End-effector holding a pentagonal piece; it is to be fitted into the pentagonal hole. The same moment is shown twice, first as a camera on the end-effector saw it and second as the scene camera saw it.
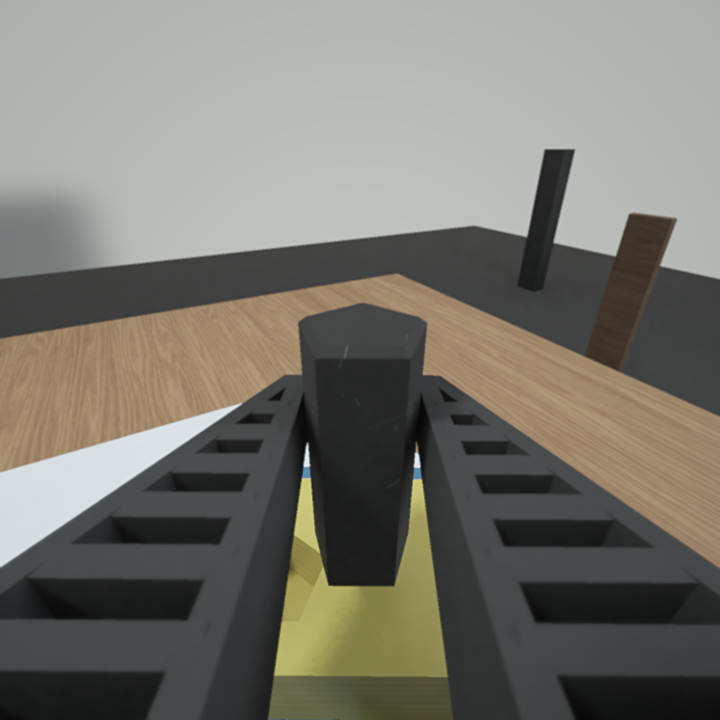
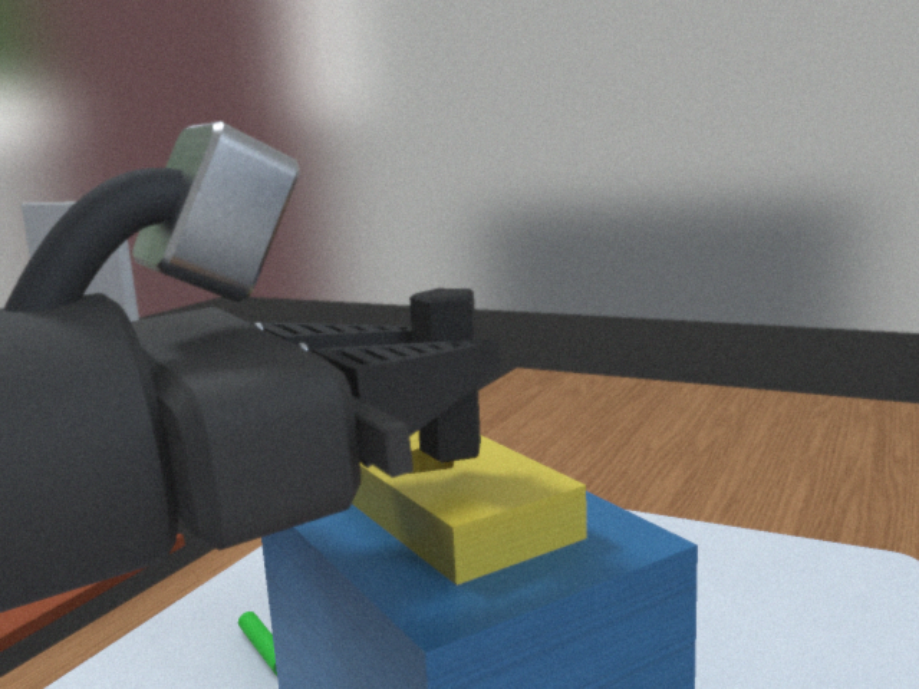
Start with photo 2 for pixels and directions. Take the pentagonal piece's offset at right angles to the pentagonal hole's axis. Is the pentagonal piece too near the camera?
Yes
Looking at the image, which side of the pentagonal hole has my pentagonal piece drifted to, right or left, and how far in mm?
Right, 9.3 mm
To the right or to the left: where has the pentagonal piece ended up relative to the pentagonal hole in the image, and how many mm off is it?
To the right, 9.3 mm
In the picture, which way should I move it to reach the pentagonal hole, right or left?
left
